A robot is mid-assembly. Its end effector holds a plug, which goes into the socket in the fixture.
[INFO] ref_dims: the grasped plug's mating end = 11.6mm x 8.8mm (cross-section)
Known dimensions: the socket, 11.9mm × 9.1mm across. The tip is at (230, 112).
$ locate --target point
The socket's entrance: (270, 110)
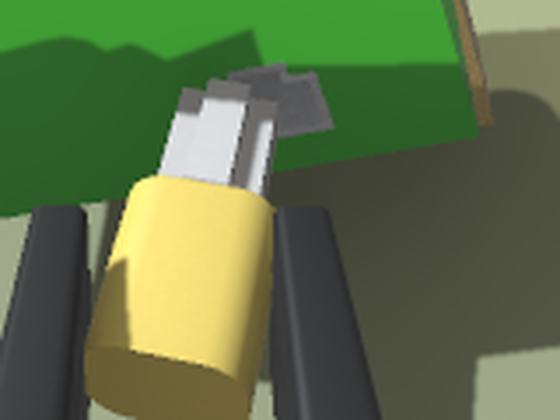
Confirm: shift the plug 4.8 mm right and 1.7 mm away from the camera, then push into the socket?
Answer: No. Swing the plug's rear end 7° right and 7° toward the camera, pivoting on its tip. Roll it 18° counterclockwise, as seen from its rear end. Then make that move, and push it straight in.
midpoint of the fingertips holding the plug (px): (180, 290)
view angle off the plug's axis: 48°
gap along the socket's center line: 3.0 mm
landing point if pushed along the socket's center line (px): (231, 96)
